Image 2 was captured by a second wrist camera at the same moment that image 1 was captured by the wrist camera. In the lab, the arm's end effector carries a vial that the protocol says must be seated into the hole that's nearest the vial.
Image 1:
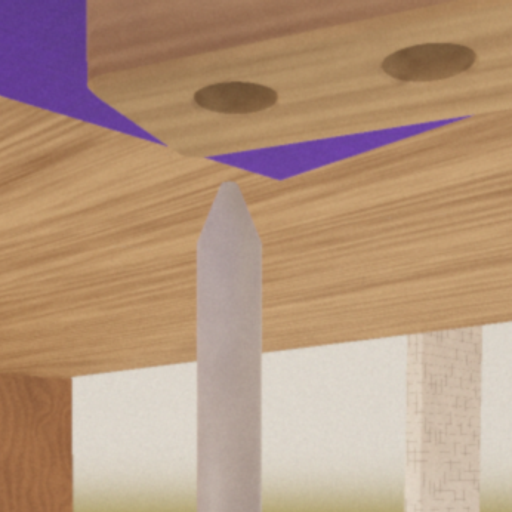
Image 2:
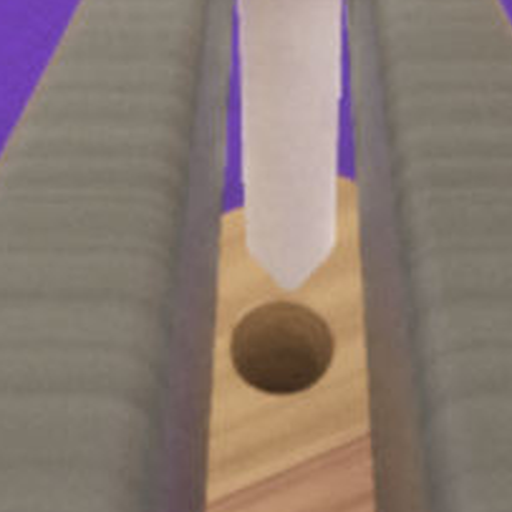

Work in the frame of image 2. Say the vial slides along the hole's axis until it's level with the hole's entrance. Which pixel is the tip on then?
[289, 338]
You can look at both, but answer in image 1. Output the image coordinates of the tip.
[229, 184]
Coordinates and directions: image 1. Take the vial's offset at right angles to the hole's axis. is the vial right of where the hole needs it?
no
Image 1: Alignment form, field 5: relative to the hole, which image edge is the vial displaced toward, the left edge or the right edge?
Left edge
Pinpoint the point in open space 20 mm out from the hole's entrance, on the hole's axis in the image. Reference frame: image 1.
[235, 229]
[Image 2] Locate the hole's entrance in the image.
[281, 344]
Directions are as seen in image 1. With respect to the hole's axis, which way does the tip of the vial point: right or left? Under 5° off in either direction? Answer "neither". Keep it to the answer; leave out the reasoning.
neither
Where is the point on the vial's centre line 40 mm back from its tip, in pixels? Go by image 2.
[290, 64]
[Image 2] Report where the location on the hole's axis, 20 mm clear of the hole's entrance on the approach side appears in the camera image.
[281, 251]
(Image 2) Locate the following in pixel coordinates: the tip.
[290, 281]
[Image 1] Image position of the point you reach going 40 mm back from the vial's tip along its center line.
[229, 435]
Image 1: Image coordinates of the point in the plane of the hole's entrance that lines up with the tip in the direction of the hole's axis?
[229, 103]
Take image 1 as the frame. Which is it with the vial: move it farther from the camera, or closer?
Move it closer to the camera, 0.8 mm.
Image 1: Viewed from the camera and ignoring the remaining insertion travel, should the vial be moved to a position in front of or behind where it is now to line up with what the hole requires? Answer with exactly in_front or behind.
in_front
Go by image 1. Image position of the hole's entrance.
[236, 101]
